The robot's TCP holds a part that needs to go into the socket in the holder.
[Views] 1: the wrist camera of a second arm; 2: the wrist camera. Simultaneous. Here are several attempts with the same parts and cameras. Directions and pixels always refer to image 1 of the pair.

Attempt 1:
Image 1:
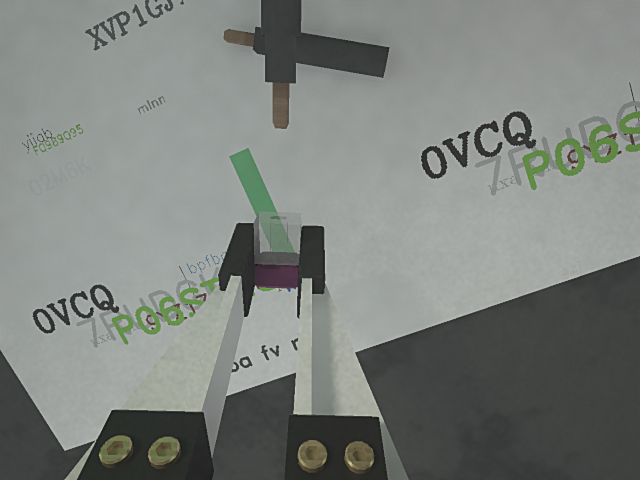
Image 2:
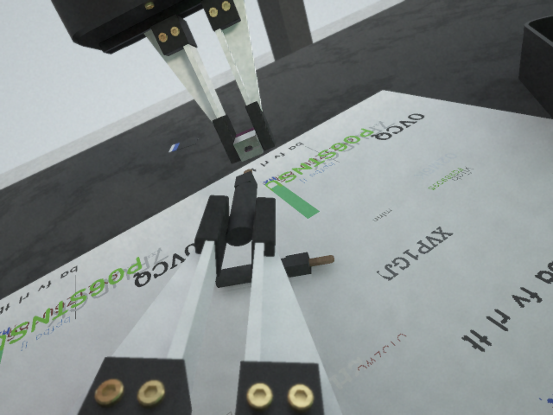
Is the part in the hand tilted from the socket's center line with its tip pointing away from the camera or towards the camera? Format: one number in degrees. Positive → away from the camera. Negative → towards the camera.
0
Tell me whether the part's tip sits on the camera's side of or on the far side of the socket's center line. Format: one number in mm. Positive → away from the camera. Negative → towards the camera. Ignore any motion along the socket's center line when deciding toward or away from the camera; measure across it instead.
3.7
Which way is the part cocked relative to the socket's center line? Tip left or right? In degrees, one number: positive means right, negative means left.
0

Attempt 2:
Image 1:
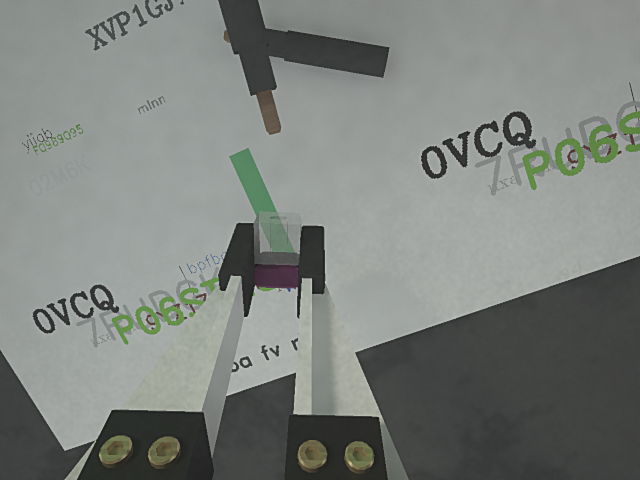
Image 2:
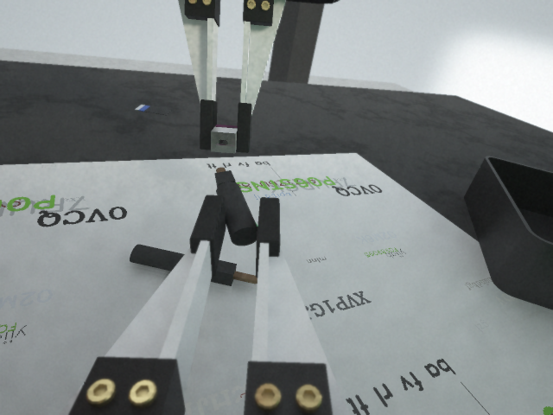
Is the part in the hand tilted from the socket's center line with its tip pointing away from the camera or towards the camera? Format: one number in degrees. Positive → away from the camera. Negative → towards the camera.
-6
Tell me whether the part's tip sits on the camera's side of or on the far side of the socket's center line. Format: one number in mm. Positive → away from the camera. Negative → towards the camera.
8.2
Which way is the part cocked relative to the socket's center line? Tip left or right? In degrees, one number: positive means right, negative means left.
16
